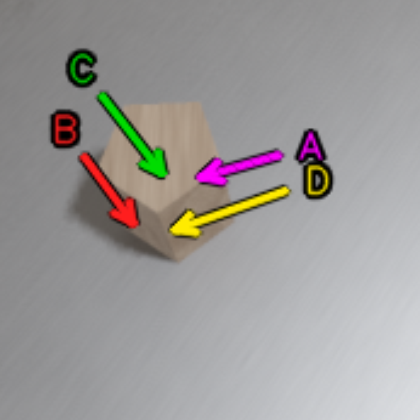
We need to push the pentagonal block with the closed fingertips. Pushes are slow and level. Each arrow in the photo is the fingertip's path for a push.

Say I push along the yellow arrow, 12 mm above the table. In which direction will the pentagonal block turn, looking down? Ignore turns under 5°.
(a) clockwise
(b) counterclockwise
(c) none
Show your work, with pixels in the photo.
The push goes from (285, 191) to (175, 229).
In the photo, it goes mostly left.
The center of mass is at (170, 180). Projected to the push's height, it's at (175, 193).
The push's line passes below the center of mass.
Pushing left, below the center of mass, turns it clockwise.
Answer: a
